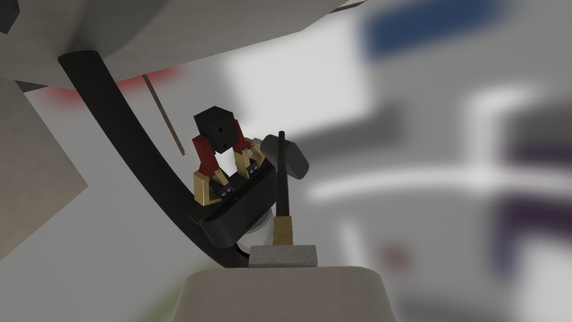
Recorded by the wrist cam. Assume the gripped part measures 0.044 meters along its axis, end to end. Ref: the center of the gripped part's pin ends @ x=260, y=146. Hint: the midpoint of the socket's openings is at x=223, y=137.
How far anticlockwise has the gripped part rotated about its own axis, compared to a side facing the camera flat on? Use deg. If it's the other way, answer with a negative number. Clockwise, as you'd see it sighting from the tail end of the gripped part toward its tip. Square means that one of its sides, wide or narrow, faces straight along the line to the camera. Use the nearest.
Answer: -19

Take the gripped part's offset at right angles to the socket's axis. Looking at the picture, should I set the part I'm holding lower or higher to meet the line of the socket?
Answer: lower

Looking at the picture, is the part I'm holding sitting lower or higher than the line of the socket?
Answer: higher

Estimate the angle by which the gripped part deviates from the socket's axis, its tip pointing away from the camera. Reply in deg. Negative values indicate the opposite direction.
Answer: 7

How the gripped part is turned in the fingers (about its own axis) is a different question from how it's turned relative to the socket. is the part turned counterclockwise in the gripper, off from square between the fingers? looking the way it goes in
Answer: yes

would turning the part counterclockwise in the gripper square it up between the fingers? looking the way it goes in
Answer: no

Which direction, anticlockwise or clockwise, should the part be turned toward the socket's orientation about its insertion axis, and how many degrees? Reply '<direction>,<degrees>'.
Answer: clockwise,24

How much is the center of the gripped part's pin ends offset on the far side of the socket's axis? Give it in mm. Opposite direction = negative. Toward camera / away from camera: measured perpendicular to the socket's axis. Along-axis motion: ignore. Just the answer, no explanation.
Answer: -5.1

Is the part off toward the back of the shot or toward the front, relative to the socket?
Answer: Toward the front

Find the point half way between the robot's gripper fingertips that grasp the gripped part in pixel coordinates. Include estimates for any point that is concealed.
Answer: x=281, y=154

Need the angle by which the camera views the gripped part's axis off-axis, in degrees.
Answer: 44 degrees

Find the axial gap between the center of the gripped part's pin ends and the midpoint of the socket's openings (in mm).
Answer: 51.6 mm

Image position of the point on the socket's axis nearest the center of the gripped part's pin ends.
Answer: x=259, y=155

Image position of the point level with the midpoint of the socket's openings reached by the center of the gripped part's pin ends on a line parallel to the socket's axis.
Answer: x=222, y=129
